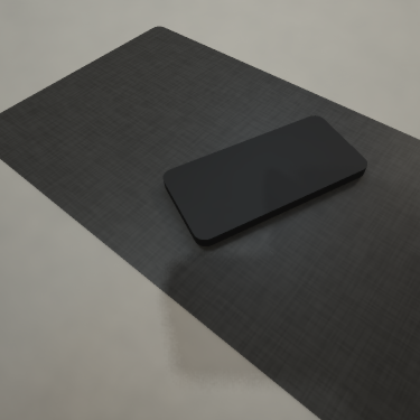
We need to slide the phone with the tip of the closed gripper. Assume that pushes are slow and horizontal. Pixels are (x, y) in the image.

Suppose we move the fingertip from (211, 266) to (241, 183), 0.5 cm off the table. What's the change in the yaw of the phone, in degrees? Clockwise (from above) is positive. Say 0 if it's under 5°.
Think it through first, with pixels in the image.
In the image, it goes mostly up.
The center of mass is at (266, 173).
The push's line passes left of the center of mass.
Pushing up, left of the center of mass, turns it clockwise.
Answer: 27
